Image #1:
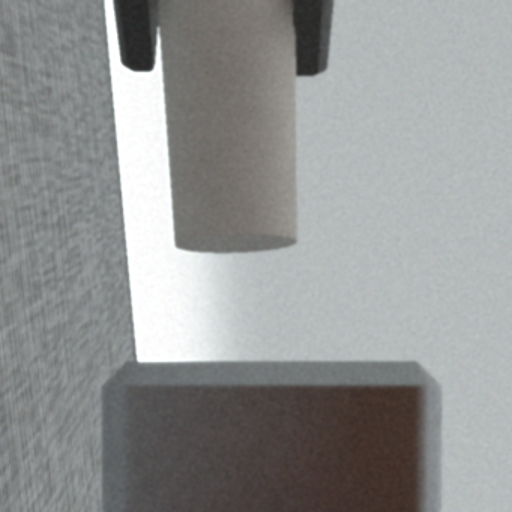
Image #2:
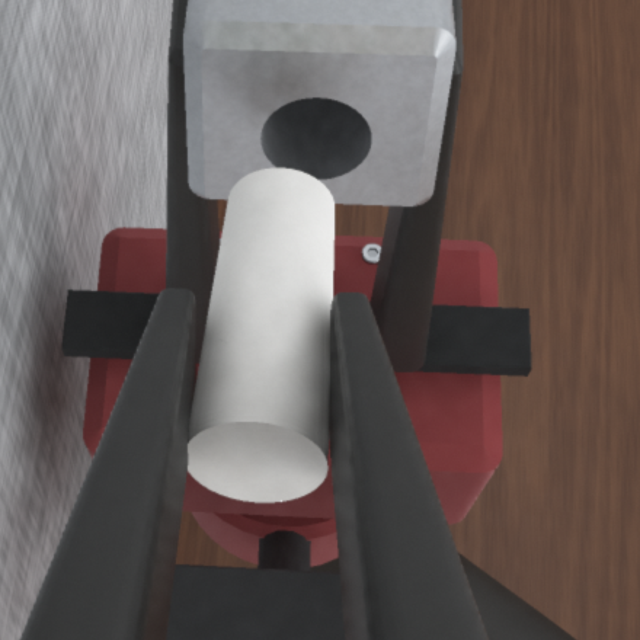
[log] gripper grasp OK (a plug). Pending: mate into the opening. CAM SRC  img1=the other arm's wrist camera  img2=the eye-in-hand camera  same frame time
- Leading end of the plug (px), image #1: (235, 244)
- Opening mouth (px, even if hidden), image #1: (274, 368)
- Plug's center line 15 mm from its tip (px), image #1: (229, 93)
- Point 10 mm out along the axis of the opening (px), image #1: (274, 268)
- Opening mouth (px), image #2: (316, 140)
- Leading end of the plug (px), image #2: (281, 206)
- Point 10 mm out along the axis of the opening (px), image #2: (315, 197)
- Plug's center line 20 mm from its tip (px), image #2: (267, 339)
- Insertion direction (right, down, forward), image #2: [0.06, -0.75, 0.66]
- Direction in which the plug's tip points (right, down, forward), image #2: [0.10, -0.75, 0.66]
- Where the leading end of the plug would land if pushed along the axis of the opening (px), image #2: (284, 134)
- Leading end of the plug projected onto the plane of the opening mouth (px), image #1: (236, 368)
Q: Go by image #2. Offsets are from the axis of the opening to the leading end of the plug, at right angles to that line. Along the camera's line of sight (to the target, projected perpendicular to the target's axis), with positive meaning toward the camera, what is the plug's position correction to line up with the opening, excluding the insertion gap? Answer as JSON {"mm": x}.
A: {"mm": -0.8}
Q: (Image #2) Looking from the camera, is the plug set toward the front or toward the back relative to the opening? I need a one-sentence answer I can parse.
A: It is set toward the front.
